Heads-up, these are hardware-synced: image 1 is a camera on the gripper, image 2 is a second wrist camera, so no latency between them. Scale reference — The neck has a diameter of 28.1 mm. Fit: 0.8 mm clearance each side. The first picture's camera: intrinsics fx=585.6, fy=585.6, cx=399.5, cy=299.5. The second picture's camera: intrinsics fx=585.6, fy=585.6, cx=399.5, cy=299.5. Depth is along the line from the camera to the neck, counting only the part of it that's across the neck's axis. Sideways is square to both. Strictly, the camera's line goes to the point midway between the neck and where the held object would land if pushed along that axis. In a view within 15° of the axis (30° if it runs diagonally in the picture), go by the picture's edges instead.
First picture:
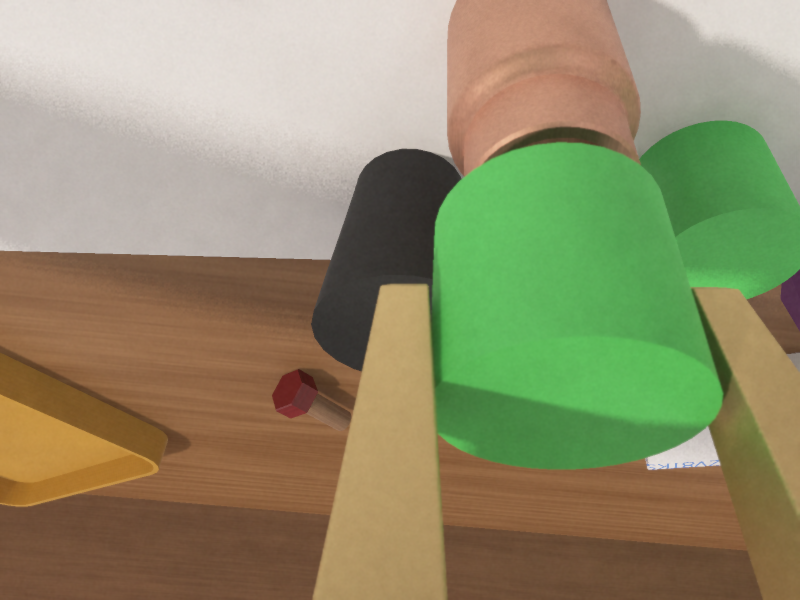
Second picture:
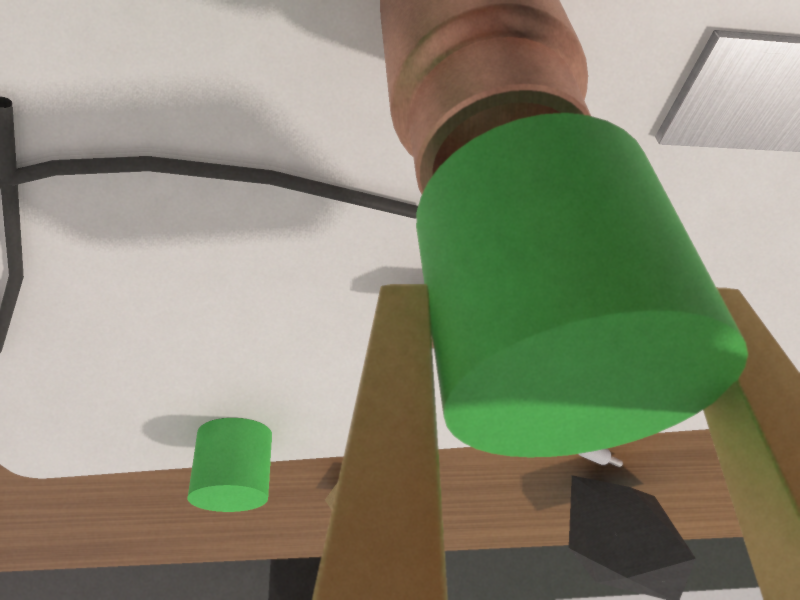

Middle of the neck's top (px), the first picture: (551, 196)
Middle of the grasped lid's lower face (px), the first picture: (545, 232)
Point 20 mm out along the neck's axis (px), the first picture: (566, 292)
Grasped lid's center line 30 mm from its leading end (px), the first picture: (566, 410)
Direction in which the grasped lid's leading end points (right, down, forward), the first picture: [0.07, -0.79, 0.61]
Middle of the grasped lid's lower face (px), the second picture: (530, 211)
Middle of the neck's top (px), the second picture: (506, 167)
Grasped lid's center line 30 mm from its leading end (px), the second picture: (588, 393)
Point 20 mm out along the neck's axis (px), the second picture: (533, 265)
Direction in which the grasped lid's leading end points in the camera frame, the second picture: [-0.09, -0.79, 0.60]
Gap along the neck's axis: 0.90 cm
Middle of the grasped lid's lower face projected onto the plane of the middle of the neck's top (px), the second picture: (518, 170)
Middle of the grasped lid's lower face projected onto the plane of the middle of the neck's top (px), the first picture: (539, 192)

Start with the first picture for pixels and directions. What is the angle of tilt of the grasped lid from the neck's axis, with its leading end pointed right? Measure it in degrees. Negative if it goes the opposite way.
1

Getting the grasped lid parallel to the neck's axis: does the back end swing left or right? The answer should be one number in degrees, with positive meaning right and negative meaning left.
1

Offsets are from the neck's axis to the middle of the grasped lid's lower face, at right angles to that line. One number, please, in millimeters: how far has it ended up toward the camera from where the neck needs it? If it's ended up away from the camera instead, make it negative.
+1.3 mm

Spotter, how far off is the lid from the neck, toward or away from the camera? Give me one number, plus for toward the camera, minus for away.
+1.3 mm
